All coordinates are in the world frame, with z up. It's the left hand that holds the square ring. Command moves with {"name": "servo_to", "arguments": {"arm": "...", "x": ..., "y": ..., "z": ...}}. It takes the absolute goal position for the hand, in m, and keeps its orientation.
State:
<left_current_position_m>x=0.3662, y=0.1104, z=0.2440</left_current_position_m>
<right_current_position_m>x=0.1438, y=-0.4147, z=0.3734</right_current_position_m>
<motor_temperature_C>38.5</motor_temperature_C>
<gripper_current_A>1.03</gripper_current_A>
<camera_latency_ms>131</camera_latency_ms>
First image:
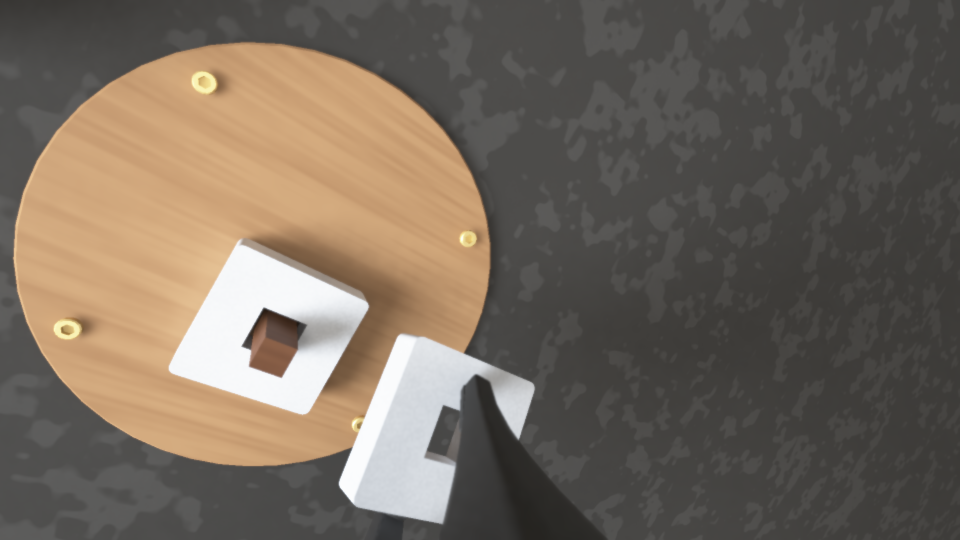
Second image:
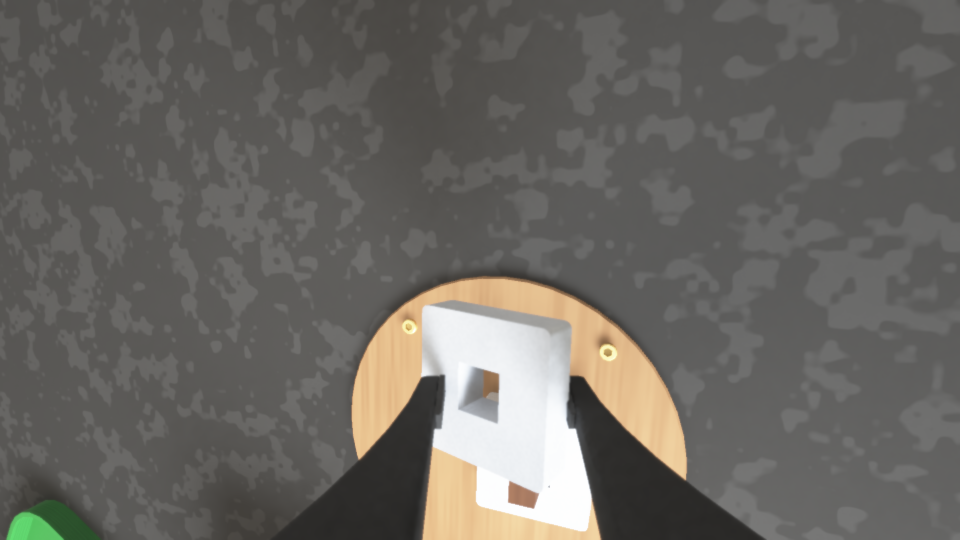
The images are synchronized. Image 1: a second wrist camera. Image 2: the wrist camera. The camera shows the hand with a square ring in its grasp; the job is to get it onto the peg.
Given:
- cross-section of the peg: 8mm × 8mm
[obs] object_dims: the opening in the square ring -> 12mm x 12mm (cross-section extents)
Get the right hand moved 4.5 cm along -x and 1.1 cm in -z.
{"name": "servo_to", "arguments": {"arm": "right", "x": 0.0988, "y": -0.4147, "z": 0.3624}}
